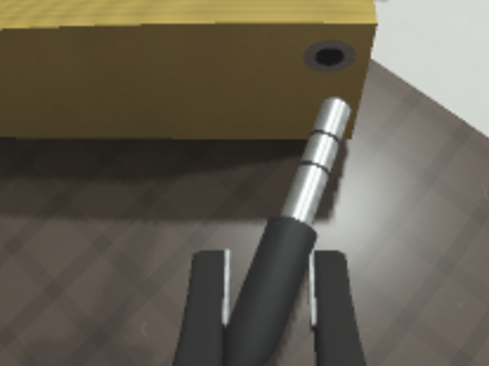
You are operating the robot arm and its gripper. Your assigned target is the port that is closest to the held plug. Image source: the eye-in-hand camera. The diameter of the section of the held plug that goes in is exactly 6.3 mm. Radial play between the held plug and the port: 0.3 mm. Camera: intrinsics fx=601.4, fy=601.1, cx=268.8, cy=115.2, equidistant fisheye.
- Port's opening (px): (329,56)
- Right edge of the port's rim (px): (344,55)
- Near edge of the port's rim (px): (328,47)
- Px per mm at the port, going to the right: 4.3
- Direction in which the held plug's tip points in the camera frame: [0.34, -0.81, 0.49]
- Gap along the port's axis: 14.3 mm
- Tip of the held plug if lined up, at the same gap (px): (333,109)
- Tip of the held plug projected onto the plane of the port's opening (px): (333,51)
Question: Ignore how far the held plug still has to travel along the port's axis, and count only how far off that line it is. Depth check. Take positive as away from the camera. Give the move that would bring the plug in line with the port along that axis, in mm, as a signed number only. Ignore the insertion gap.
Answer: +1.9
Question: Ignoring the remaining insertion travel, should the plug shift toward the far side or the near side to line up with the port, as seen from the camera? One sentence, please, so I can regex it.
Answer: It should shift toward the far side.
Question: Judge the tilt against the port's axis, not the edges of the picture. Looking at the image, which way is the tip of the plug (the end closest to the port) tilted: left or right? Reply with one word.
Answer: right
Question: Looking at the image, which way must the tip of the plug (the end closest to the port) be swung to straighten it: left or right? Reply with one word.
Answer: left
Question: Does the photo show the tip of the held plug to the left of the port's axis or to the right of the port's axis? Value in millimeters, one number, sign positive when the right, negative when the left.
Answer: +1.0
